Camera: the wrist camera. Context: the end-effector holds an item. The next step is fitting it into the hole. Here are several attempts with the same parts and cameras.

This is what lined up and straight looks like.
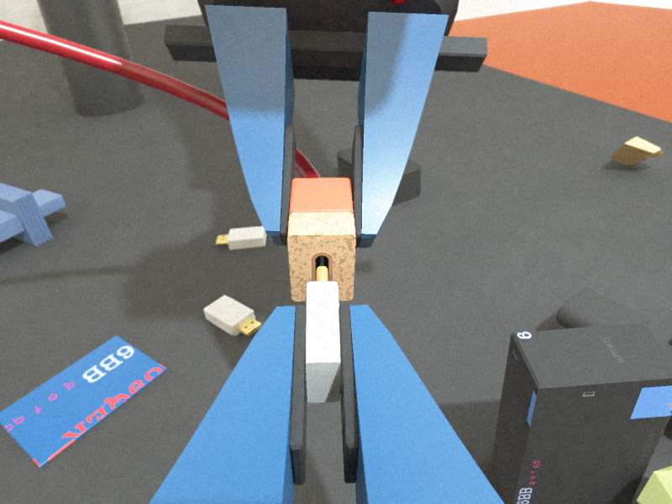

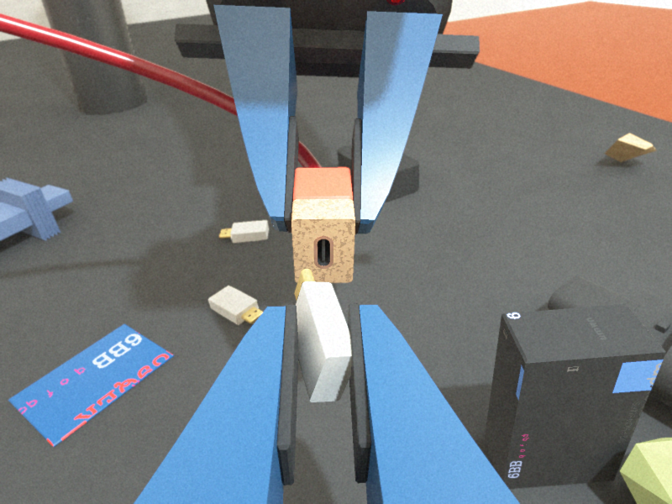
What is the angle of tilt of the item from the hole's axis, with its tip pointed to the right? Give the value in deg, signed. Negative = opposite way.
-13

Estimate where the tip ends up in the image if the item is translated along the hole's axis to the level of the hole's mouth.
(303, 248)

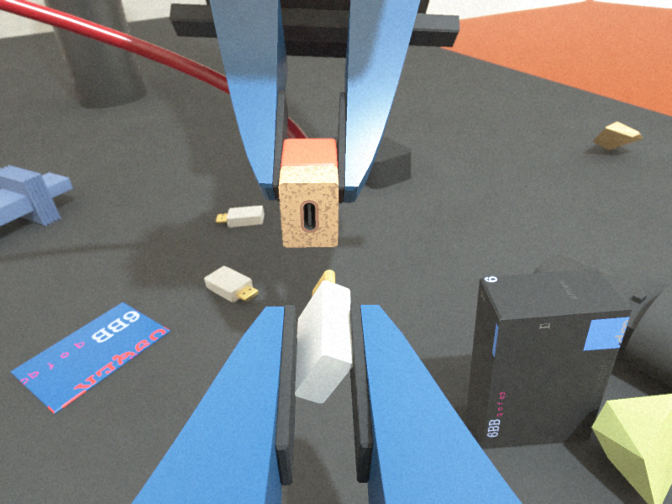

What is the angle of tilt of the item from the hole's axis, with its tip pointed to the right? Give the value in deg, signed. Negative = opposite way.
1

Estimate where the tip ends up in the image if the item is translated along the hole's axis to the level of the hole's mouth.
(322, 221)

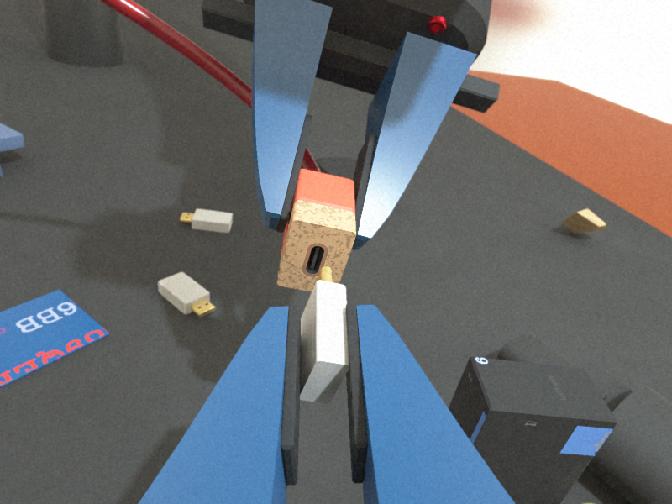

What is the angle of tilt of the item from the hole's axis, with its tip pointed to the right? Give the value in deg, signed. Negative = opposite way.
-2

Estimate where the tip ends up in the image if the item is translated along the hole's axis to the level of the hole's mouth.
(323, 259)

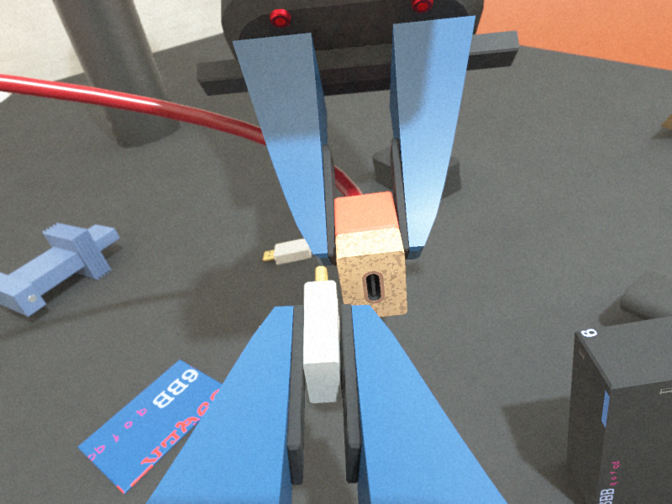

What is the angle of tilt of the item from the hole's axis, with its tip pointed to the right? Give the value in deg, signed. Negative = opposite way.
0

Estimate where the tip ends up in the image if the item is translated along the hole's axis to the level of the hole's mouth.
(322, 278)

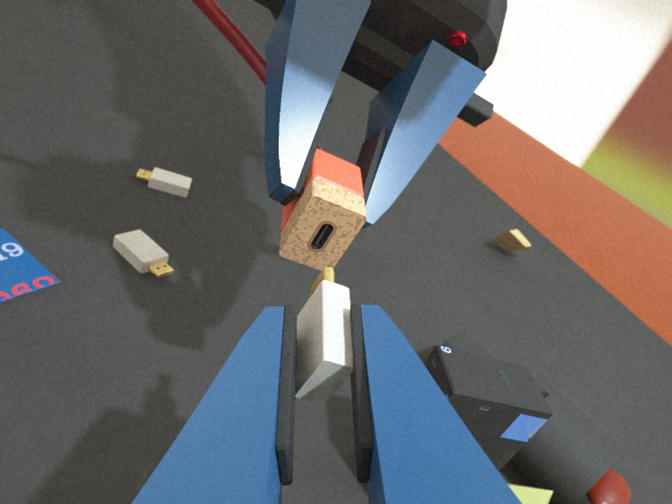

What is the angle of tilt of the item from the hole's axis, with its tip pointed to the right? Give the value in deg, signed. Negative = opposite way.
0

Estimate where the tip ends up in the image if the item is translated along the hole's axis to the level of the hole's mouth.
(321, 237)

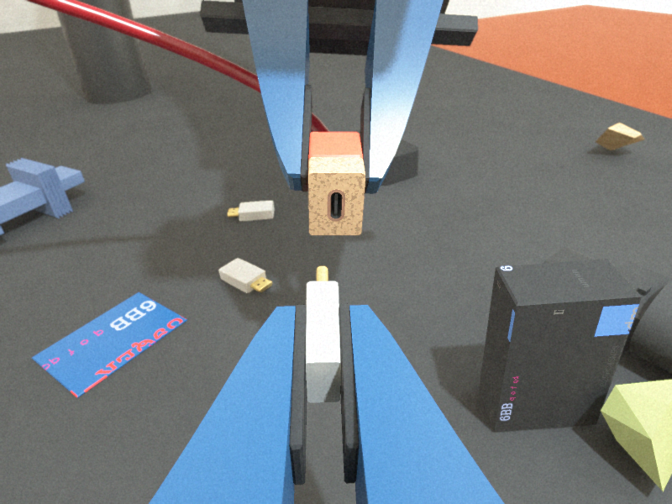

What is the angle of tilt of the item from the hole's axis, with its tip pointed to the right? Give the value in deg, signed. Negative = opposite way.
0

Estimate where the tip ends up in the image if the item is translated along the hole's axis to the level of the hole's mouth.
(321, 203)
